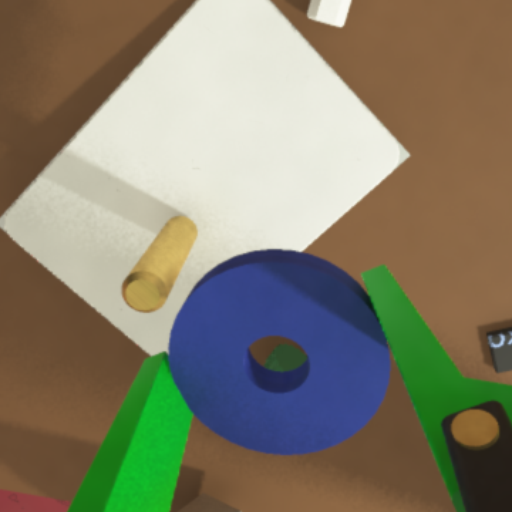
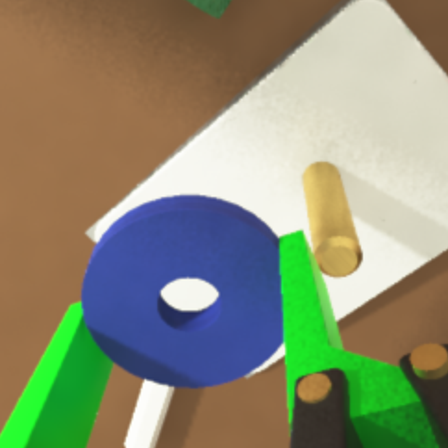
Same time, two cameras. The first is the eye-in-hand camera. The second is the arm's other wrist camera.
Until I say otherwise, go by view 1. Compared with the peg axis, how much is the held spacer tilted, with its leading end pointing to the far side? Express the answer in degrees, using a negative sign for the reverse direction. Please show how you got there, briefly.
Leading end at [279, 344]
10 mm back along its center line: [274, 374]
If it were straight, that would be at [279, 374]
The difference has a component of 1.3 px to the far side
At about 4.41 px/mm, that's 1.3 / 4.41 = 0.3 mm
Its tail end leans asin(0.3 / 10) = 2° that way, so its leading end points to the near side
=> -2
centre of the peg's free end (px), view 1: [142, 295]
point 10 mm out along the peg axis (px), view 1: [130, 315]
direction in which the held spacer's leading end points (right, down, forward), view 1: [0.11, -0.28, 0.96]
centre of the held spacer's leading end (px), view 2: [189, 285]
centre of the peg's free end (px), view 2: [339, 261]
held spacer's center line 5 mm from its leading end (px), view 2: [189, 299]
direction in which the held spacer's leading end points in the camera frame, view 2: [0.00, -0.40, 0.92]
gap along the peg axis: 17.2 mm
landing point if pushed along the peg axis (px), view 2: [197, 244]
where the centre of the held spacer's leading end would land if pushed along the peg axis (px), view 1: [279, 305]
